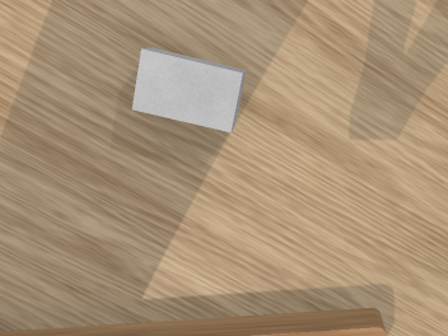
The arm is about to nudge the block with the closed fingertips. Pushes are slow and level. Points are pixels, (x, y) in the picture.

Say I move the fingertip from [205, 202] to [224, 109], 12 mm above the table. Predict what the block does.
It slides, and turns counterclockwise by about 25° (seen from above).
